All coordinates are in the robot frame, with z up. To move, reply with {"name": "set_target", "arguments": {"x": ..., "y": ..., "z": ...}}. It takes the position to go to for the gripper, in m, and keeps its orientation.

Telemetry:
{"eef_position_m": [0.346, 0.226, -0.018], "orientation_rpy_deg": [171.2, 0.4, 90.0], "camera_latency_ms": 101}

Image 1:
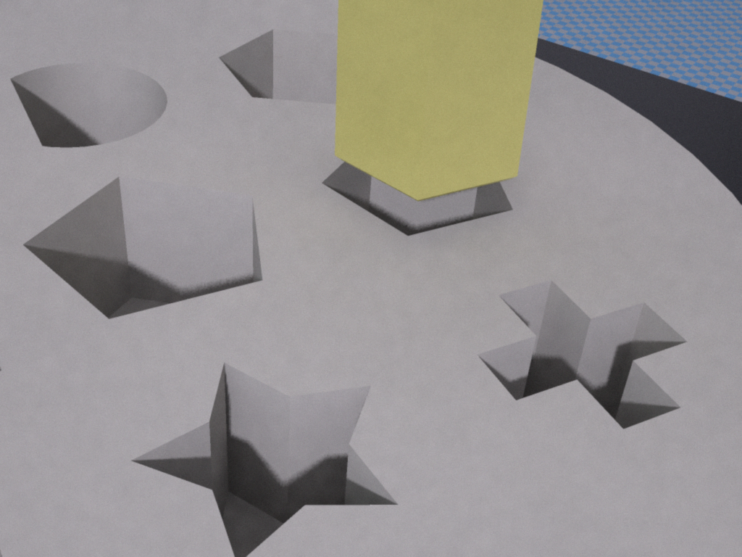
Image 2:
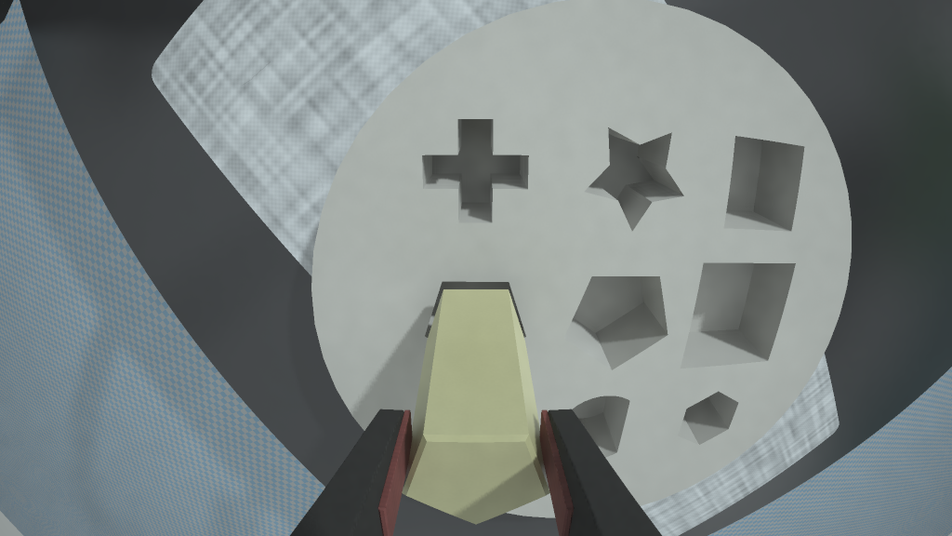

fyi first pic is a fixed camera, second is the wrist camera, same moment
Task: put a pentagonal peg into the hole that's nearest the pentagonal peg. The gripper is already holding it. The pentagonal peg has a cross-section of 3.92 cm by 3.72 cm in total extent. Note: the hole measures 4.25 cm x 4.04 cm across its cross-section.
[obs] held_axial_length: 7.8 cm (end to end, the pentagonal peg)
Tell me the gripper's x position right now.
0.346 m
